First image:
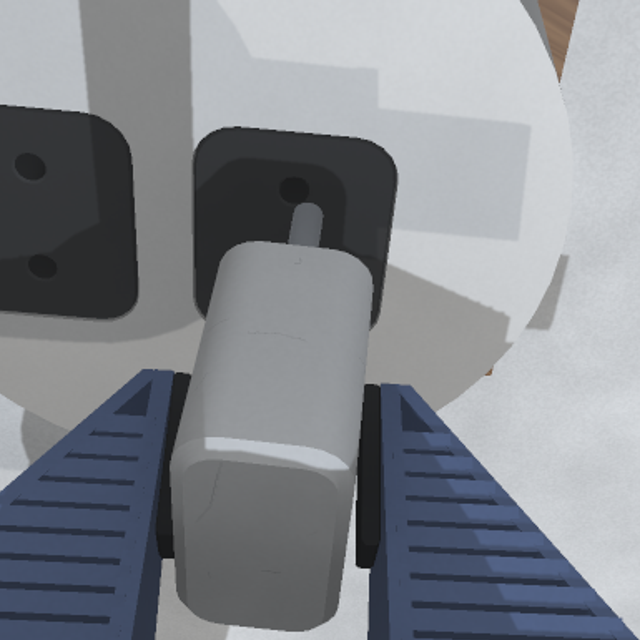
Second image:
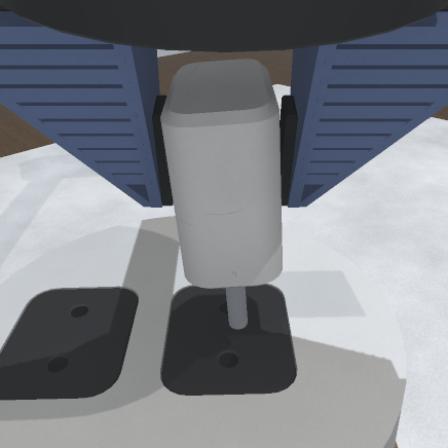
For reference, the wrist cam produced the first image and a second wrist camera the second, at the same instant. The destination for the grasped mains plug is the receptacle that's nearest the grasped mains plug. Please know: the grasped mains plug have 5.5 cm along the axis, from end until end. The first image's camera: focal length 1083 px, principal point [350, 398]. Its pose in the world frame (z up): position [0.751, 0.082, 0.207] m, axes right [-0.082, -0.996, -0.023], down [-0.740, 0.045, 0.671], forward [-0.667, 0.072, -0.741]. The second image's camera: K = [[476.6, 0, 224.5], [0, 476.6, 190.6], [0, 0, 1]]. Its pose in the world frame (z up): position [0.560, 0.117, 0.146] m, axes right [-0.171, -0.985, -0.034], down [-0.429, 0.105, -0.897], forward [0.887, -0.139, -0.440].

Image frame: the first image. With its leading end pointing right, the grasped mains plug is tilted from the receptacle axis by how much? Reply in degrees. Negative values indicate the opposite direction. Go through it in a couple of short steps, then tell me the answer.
Leading end at [305, 262]
50 mm back along its center line: [263, 517]
If it were straight, that would be at [282, 501]
The difference has a component of 17.1 px left
At about 8.23 px/mm, that's 17.1 / 8.23 = 2.1 mm
Its rear end leans asin(2.1 / 50) = 2° that way, so its leading end points right
Answer: 2
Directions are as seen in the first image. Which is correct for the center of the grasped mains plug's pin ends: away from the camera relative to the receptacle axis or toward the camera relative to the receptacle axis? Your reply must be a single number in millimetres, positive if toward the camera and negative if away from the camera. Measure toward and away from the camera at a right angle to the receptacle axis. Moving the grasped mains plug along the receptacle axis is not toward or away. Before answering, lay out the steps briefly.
The first image: leading end at [305, 262], receptacle at [290, 242]
The second image: leading end at [237, 296], receptacle at [228, 330]
Let g be the gap along the axis, d the offset away from the first image's camera, and s the offset to the right in the first image
s ≈ 2.6 mm
In the first image it looks 2.8 mm out along the axis: 0.56 g + 0.83 d - 0.01 s = 2.8
In the second image it looks 8.3 mm out along the axis: 0.74 g - 0.67 d - 0.03 s = 8.3
Solving: g = 8.9 mm, d = -2.6 mm
Answer: 2.6
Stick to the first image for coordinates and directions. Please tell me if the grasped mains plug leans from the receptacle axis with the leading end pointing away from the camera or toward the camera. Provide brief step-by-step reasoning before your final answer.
Leading end at [305, 262]
50 mm back along its center line: [263, 517]
If it were straight, that would be at [282, 501]
The difference has a component of 18.0 px away from the camera
At about 5.5 px/mm, that's 18.0 / 5.5 = 3.3 mm
Its rear end leans asin(3.3 / 50) = 4° that way, so its leading end points toward the camera
Answer: Toward
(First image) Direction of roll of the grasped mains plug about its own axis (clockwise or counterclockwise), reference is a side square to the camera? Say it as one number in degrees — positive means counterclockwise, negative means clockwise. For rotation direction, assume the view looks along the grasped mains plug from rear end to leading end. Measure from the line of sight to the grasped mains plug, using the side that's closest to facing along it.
4
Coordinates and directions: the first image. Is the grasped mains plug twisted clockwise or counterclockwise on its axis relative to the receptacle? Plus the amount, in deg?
0°
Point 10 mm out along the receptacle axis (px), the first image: [286, 278]
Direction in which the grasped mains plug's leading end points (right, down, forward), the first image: [0.07, -0.71, 0.70]
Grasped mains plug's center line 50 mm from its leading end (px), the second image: [221, 108]
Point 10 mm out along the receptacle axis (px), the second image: [226, 299]
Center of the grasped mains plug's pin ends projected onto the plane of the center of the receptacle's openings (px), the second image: [238, 323]
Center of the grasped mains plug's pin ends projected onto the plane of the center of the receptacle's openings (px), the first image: [308, 230]
